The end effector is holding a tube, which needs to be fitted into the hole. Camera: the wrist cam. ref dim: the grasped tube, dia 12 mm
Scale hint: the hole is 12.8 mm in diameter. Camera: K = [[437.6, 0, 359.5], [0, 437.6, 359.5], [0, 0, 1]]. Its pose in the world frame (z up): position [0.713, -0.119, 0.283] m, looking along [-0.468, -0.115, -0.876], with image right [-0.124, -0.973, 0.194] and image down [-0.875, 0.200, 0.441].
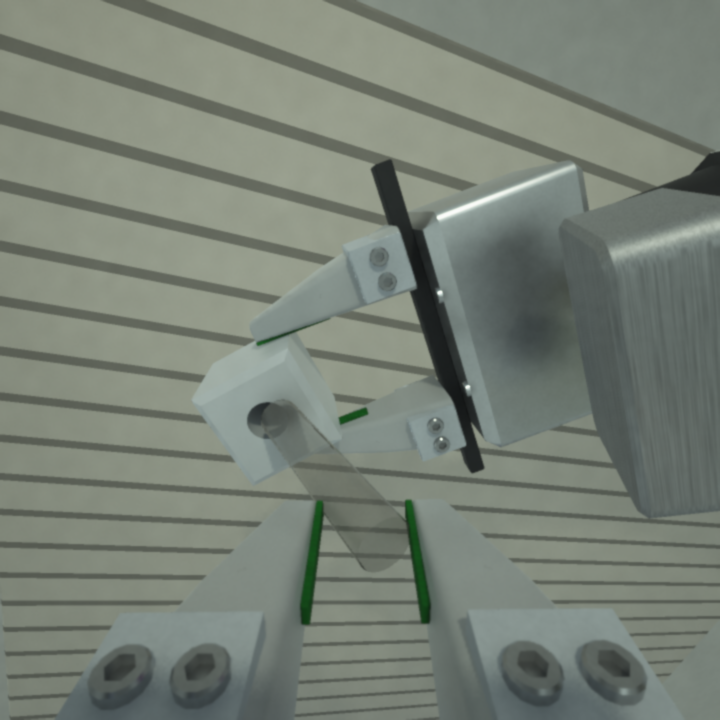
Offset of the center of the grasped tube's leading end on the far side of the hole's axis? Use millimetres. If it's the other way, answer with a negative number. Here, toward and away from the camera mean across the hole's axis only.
-2.9
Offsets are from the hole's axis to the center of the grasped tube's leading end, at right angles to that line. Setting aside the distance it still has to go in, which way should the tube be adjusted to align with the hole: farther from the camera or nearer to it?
Farther
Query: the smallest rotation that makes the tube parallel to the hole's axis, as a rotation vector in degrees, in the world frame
[-21, 4, 3]
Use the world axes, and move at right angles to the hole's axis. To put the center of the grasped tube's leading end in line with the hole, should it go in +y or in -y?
+y
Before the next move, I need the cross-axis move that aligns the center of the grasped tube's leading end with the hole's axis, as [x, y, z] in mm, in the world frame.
[-1.6, 4.0, 0.1]
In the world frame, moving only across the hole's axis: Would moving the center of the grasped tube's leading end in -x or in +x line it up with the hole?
-x
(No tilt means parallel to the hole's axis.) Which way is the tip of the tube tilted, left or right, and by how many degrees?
Left, 21.1 degrees
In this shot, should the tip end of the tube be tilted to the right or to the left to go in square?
It should be tilted to the right.
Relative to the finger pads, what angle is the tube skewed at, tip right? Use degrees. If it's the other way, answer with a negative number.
-28.8
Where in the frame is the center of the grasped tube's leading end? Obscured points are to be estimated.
[278, 416]
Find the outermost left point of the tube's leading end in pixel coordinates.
[261, 417]
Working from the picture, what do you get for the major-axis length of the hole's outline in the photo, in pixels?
41 px
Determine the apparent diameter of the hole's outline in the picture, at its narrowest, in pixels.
37 px
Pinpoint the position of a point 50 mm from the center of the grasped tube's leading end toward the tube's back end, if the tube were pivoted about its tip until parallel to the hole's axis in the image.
[267, 522]
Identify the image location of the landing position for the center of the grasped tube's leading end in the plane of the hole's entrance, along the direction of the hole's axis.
[279, 413]
